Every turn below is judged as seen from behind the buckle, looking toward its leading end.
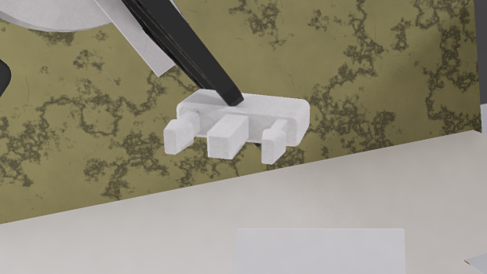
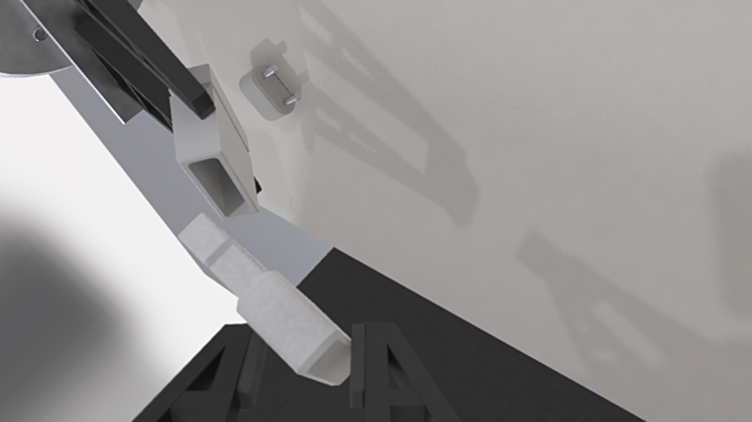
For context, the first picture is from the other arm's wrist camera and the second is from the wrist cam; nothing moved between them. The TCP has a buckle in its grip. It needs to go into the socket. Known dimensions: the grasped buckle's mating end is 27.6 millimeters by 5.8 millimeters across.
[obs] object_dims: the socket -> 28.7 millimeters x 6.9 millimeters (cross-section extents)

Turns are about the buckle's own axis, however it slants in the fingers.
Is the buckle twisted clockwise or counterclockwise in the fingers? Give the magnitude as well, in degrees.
counterclockwise, 10°
